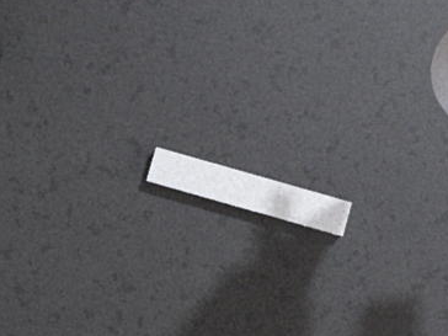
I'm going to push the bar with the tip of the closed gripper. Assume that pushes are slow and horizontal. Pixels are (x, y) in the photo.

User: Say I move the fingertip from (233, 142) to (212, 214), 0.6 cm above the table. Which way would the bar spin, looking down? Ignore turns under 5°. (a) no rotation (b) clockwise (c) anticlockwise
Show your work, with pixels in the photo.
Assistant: In the photo, it goes mostly down.
The center of mass is at (248, 191).
The push's line passes left of the center of mass.
Pushing down, left of the center of mass, turns it counterclockwise.
Answer: c
